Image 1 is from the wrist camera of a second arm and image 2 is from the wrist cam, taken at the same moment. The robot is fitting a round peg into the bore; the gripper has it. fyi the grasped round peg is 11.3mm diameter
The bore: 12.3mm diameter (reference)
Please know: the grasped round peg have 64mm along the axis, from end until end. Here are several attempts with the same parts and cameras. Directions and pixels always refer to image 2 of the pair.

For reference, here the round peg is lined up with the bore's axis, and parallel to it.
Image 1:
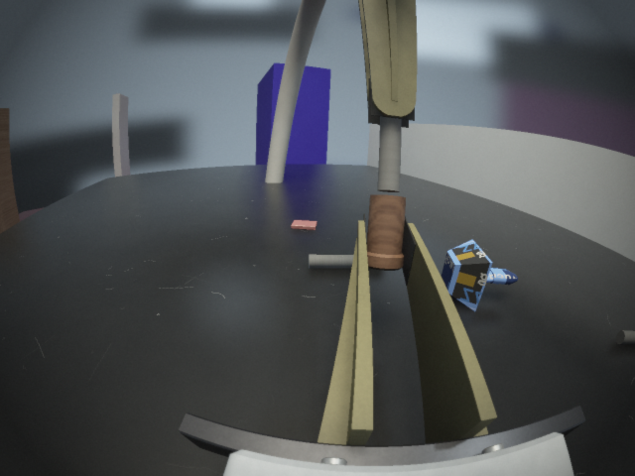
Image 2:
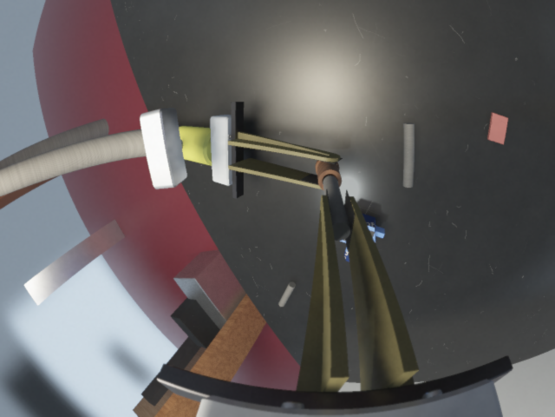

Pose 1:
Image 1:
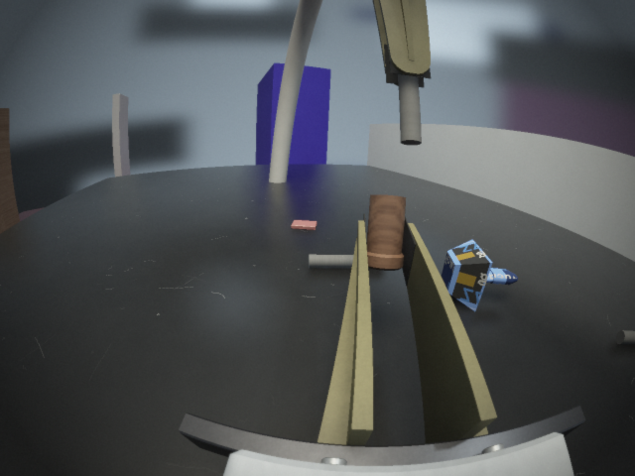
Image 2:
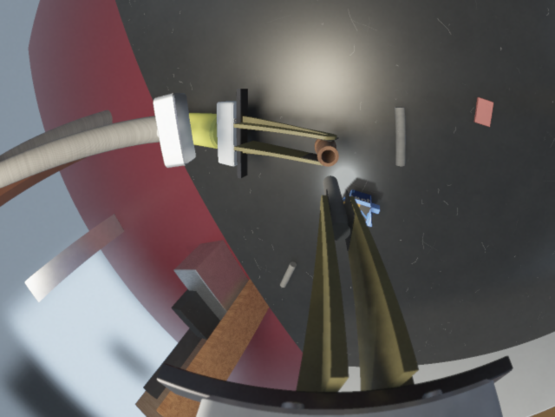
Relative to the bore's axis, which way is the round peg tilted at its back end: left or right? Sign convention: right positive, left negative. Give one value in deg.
0

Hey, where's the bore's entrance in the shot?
x=328, y=156

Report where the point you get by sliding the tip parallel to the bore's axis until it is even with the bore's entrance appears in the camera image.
x=327, y=168

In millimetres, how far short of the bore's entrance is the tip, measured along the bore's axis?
29.4 mm

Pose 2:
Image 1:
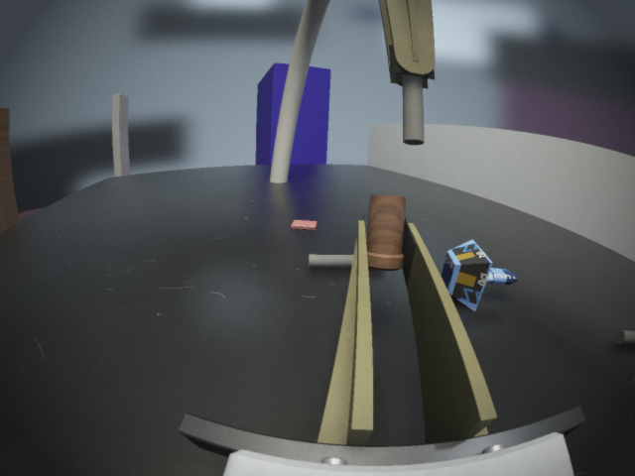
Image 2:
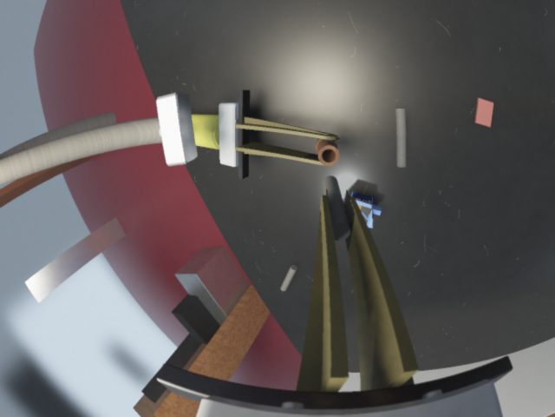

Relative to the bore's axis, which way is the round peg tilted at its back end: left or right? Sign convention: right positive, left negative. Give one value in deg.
0

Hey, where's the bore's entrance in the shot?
x=328, y=155

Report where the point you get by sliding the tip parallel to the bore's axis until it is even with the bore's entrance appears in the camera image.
x=327, y=169

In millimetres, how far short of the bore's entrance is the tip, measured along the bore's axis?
29.8 mm

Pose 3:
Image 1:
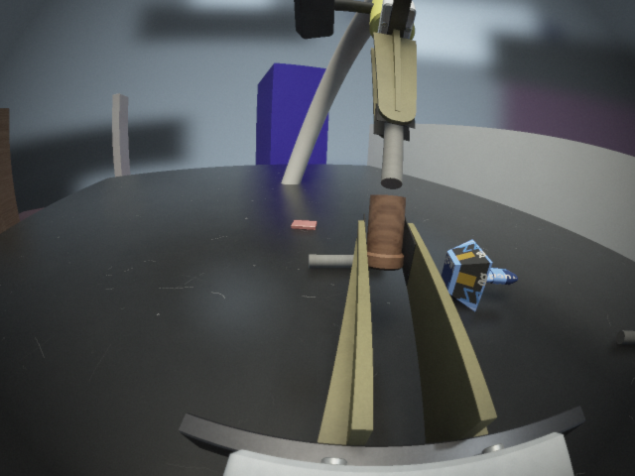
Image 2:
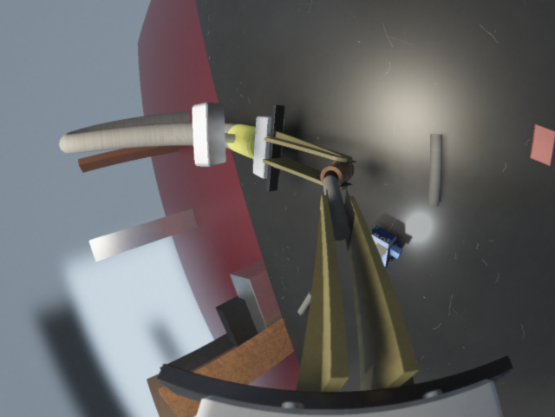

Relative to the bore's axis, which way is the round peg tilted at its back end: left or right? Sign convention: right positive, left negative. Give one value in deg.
24

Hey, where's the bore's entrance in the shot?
x=331, y=177

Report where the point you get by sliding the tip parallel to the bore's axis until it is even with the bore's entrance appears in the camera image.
x=333, y=180

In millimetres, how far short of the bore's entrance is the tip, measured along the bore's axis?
6.9 mm
